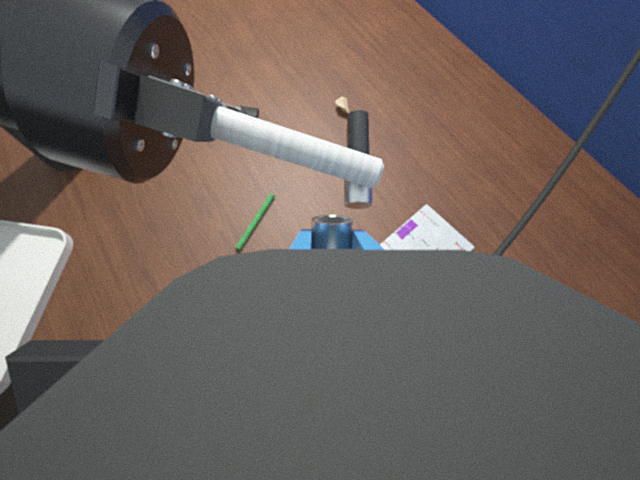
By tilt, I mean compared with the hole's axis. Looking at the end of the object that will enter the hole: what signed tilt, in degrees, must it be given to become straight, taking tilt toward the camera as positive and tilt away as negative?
-26°
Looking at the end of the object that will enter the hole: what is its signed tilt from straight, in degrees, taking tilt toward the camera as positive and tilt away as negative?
26°
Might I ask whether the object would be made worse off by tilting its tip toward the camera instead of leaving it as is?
Yes
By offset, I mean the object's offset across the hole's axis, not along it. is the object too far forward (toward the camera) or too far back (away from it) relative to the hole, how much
too far back, 8 mm
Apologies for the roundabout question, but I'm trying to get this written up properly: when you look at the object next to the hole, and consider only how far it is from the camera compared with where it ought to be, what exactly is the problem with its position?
It's too far from the camera
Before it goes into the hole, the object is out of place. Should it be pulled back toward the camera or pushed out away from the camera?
Pulled back
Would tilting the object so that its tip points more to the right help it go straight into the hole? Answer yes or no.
no
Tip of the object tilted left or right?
Right
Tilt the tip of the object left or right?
Left
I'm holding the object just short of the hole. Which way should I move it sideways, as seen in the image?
Left.
